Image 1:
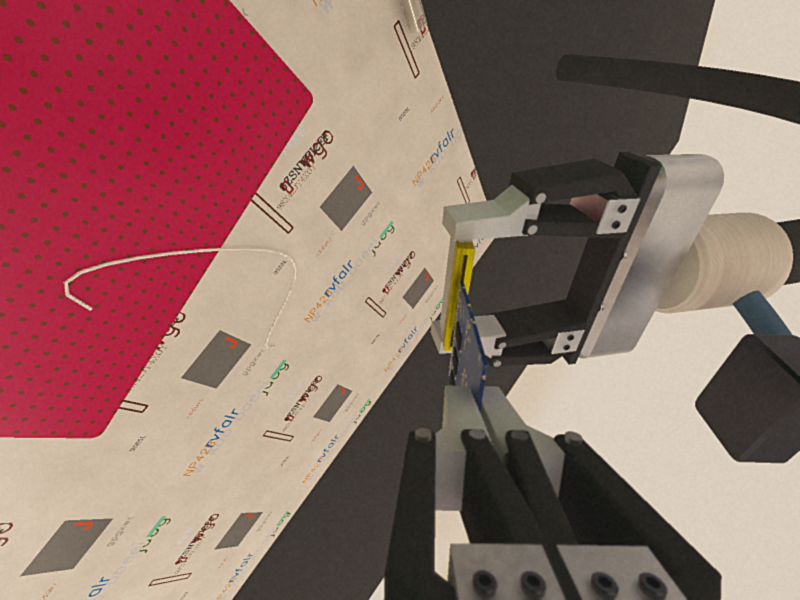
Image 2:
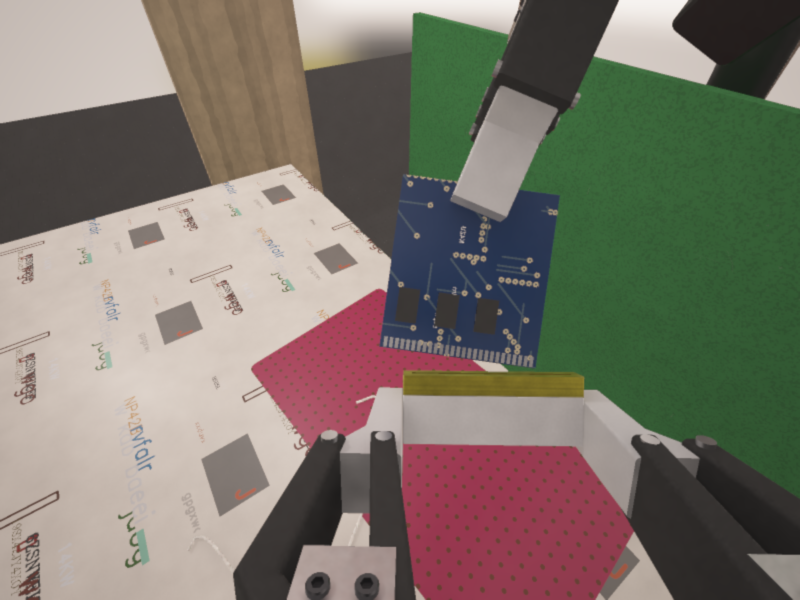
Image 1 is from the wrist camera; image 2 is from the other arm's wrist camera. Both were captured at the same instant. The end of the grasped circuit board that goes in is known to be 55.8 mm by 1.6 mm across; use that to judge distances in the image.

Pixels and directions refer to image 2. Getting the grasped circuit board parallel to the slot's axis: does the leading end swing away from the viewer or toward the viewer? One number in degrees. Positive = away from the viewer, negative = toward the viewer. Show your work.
If it were straight, the grasped circuit board would be seen about 80° from end-on
It's seen about 82° from end-on
Its tail end leans 82 - 80 = 2° away from the viewer, so its leading end points toward the viewer
Final answer: 2

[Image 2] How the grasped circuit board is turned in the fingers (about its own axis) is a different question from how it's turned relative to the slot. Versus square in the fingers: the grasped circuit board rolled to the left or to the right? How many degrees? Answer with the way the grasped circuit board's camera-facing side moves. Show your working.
Across its leading end, its midline runs from [381, 346] to [532, 368]
Square in the fingers, that would run from [381, 346] to [532, 368]
So it's rolled about 0°
Final answer: 0°

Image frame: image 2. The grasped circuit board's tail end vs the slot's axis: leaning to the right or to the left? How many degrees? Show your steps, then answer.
Leading end at [456, 357]
50 mm back along its center line: [476, 218]
If it were straight, that would be at [458, 216]
The difference has a component of 17.9 px to the right
At about 2.87 px/mm, that's 17.9 / 2.87 = 6.2 mm
Its tail end leans asin(6.2 / 50) = 7° that way, so its leading end points to the left
Final answer: right, 7°
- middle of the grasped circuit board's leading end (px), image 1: [455, 331]
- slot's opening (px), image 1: [458, 304]
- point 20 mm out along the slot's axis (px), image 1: [463, 331]
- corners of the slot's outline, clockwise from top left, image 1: [463, 255], [467, 255], [453, 346], [449, 346]
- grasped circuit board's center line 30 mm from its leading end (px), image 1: [463, 369]
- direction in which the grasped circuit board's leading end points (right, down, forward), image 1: [0.02, -0.48, 0.88]
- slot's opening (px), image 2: [491, 373]
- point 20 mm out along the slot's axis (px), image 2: [491, 317]
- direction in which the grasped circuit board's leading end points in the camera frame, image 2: [-0.14, 0.99, 0.01]
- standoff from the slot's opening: 5.6 mm
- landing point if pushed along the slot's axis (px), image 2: [456, 373]
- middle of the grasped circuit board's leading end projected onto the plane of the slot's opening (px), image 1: [454, 323]

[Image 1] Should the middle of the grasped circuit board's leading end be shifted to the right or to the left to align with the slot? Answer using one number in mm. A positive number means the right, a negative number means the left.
3.6

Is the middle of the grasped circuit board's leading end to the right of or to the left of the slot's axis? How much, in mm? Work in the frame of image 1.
left, 3.6 mm

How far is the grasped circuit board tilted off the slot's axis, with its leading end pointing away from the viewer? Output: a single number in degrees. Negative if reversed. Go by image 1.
8

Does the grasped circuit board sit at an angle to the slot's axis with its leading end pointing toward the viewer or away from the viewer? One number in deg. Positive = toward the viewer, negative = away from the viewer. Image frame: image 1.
-8
